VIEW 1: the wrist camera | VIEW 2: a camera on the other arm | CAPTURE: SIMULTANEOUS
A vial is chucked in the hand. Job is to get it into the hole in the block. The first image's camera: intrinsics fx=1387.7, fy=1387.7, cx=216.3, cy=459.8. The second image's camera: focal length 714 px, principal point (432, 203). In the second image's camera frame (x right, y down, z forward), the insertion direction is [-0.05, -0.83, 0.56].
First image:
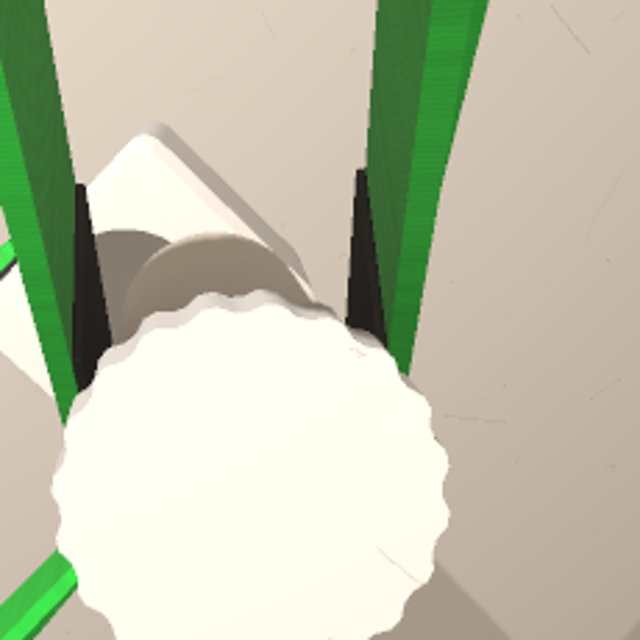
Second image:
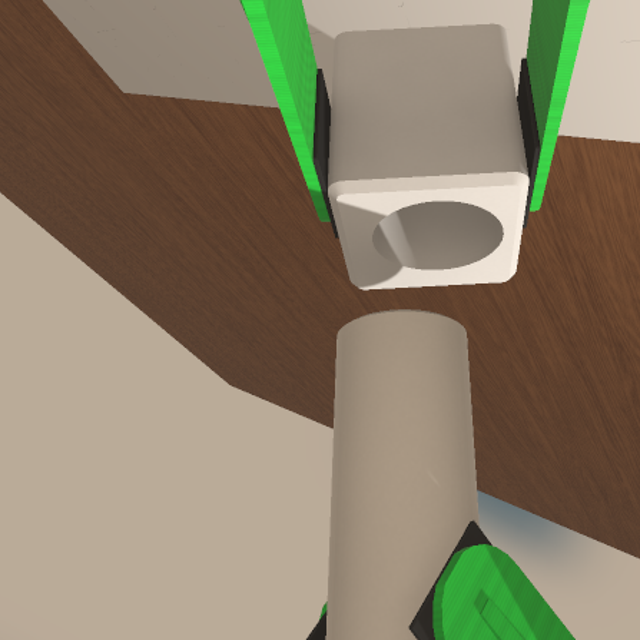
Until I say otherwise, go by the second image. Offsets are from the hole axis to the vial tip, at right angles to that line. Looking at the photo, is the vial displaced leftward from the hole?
Yes
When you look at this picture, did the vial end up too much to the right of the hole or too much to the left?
left
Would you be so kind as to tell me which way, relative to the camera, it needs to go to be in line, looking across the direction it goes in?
Toward the camera
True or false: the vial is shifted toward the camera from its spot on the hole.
False
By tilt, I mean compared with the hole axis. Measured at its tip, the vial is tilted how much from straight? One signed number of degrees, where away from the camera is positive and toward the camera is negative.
-2°
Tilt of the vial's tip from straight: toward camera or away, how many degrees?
Toward, 2°
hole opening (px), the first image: (126, 317)
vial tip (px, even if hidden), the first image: (214, 324)
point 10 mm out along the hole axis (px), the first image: (122, 329)
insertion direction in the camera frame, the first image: [0.00, -0.29, 0.96]
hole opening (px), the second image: (438, 238)
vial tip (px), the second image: (402, 332)
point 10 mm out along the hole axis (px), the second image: (440, 279)
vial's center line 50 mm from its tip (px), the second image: (406, 601)
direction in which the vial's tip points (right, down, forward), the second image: [-0.04, -0.85, 0.53]
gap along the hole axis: 16 mm
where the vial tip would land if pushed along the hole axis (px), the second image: (400, 265)
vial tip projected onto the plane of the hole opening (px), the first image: (214, 305)
